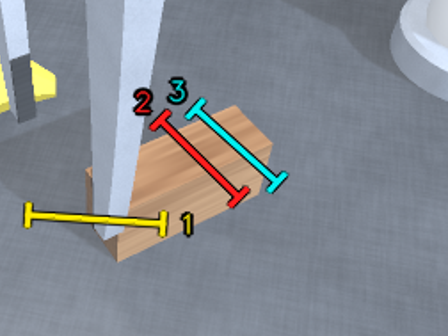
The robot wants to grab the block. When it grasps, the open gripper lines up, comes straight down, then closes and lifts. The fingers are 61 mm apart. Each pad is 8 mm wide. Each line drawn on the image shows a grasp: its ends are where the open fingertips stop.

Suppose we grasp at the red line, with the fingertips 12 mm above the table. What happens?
It's held firmly, and lifts cleanly.
